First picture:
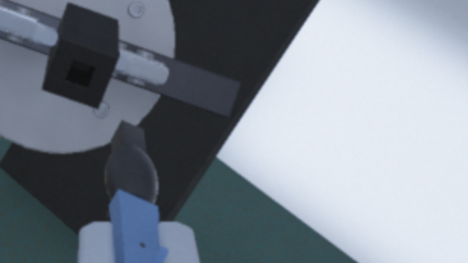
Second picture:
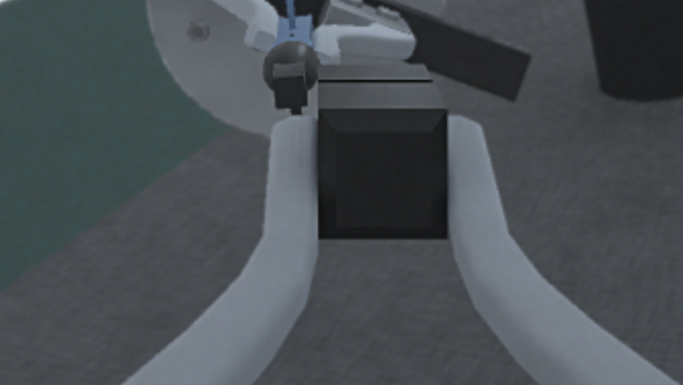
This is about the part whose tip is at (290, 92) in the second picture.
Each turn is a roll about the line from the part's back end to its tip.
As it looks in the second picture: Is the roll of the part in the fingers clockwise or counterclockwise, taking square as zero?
Counterclockwise
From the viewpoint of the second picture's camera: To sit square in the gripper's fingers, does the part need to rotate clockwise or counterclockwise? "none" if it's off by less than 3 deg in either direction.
Clockwise
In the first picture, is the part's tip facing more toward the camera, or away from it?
Away
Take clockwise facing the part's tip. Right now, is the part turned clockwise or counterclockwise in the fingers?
Counterclockwise
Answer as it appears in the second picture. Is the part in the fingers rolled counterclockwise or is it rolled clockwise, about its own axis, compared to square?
Counterclockwise
